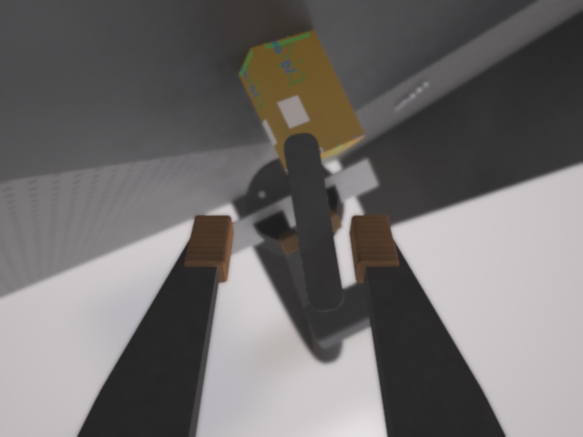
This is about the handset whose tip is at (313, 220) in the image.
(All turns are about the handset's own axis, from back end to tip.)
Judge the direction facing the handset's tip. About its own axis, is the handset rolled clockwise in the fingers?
yes

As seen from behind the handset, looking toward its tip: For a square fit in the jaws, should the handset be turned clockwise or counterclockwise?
clockwise
